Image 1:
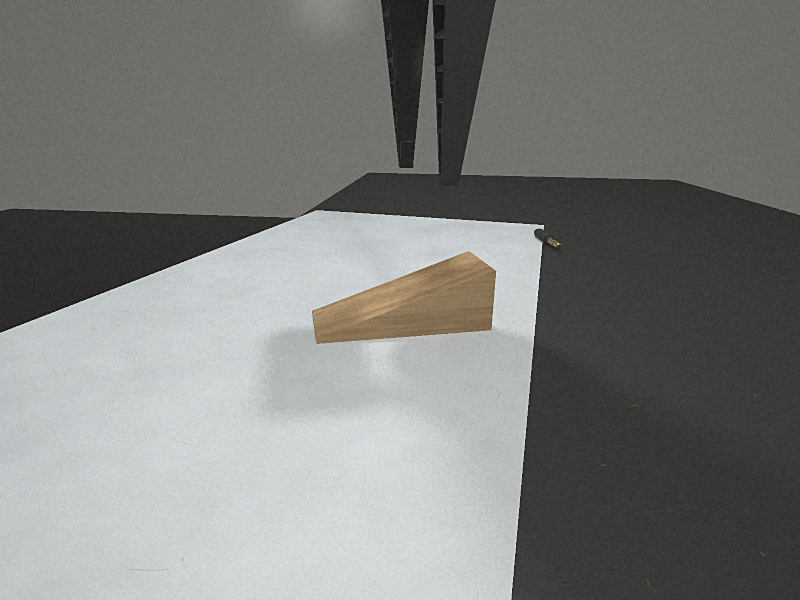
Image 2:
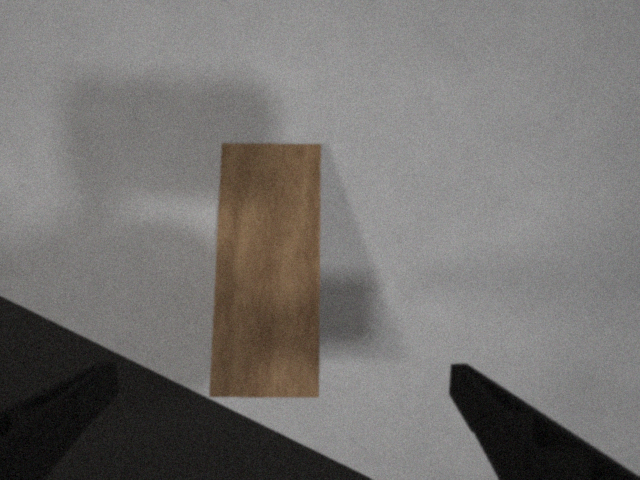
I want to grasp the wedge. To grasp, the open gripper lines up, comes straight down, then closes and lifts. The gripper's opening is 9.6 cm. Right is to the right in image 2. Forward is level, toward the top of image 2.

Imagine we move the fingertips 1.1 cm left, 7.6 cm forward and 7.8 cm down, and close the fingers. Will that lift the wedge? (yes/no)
no
